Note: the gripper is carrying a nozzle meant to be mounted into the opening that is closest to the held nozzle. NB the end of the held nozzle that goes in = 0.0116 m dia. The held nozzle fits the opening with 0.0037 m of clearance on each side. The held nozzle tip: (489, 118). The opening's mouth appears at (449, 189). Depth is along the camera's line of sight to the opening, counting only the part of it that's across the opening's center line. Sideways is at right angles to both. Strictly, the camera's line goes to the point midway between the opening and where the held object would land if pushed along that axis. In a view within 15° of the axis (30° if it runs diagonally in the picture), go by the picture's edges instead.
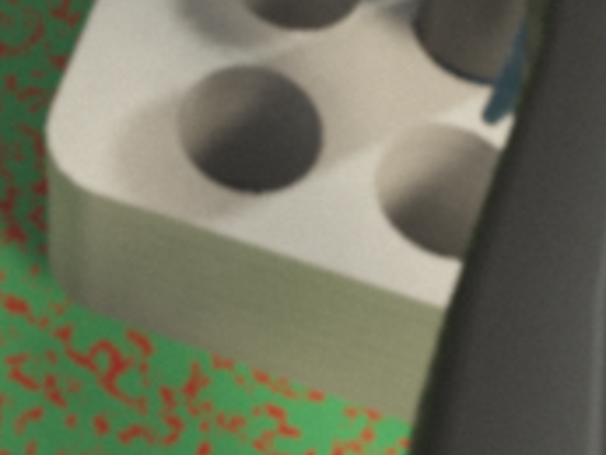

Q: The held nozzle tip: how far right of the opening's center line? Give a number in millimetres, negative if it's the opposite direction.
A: 1.3

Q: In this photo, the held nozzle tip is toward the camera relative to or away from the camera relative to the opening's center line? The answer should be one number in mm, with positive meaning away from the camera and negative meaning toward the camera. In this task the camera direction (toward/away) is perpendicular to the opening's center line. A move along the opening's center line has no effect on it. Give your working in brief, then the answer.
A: Tip at (489, 118), opening at (449, 189)
Gap along the axis ≈ 21.8 mm
Pushed straight in, it lands at (452, 213)
Its miss has a component of 20.1 px toward the camera
Scale that way ≈ 7.03 px/mm
Offset = 20.1 / 7.03 = 2.9 mm
Answer: -2.9

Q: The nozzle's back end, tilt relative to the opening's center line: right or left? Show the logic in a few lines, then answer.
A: Tip at (489, 118)
10 mm back along its center line: (527, 71)
If it were straight, that would be at (508, 68)
The difference has a component of 18.5 px right
At about 9.89 px/mm, that's 18.5 / 9.89 = 1.9 mm
Its back end leans asin(1.9 / 10) = 11° that way, so its tip points left
Answer: Right
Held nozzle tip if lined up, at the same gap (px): (485, 94)
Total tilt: 12°
